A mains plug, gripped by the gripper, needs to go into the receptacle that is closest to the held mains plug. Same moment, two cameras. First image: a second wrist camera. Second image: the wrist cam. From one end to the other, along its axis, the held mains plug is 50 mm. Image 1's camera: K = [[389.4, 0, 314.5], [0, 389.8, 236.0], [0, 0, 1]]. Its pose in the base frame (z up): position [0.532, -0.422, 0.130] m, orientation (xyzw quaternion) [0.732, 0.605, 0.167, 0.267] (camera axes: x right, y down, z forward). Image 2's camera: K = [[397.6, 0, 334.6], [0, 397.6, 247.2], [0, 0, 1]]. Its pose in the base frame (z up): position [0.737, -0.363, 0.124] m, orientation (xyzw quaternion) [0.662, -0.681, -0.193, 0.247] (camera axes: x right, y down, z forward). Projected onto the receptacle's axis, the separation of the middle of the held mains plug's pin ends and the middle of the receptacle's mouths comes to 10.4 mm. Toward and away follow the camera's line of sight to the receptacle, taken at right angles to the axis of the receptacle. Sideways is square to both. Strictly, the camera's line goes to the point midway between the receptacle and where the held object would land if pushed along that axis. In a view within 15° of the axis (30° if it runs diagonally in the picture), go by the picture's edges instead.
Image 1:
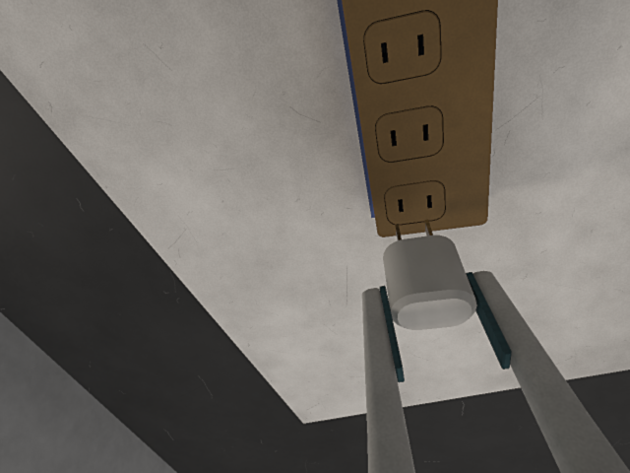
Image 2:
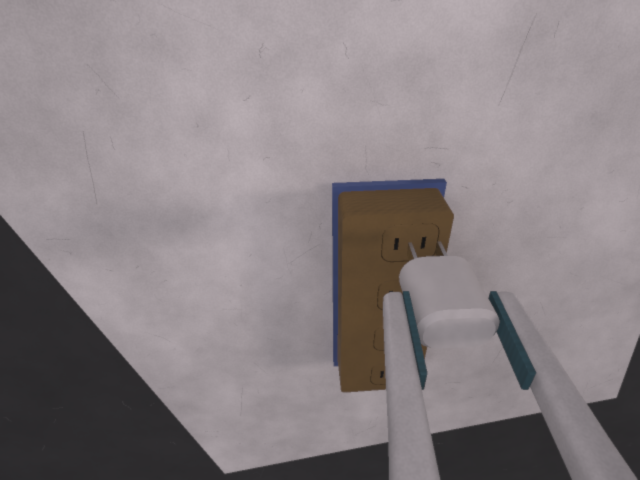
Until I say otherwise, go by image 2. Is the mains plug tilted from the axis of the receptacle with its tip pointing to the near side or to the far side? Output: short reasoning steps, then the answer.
If it were straight, the mains plug would be seen about 40° from end-on
It's seen about 38° from end-on
Its rear end leans 40 - 38 = 2° to the near side, so its tip points to the far side
=> Far side
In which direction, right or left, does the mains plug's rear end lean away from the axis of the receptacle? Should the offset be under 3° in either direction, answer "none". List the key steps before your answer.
Tip at [423, 247]
50 mm back along its center line: [459, 333]
If it were straight, that would be at [462, 335]
The difference has a component of 2.0 px left
At about 3.06 px/mm, that's 2.0 / 3.06 = 0.7 mm
Its rear end leans asin(0.7 / 50) = 1° that way, so its tip points right
=> none
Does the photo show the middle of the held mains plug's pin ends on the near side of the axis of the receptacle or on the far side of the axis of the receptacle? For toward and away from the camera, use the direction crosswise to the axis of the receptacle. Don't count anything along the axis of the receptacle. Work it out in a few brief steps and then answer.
Image 2: tip at [423, 247], receptacle at [409, 243]
Image 1: tip at [411, 227], receptacle at [415, 203]
Let g be the gap along the axis, d the offset away from image 2's camera, and s the offset to the right in image 2
s ≈ 4.8 mm
In image 2 it looks 3.8 mm out along the axis: 0.63 g + 0.78 d - 0.02 s = 3.8
In image 1 it looks 9.5 mm out along the axis: 0.54 g - 0.8 d + 0.25 s = 9.5
Solving: g = 10.4 mm, d = -3.4 mm
=> Near side
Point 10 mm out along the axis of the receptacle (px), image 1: [417, 215]
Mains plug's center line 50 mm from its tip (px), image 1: [434, 314]
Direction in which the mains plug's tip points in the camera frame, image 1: [0.05, -0.61, 0.79]
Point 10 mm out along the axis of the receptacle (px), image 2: [415, 256]
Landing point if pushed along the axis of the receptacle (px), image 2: [417, 234]
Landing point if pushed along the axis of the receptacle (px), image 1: [409, 214]
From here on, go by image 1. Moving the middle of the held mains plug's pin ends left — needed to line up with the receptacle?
No
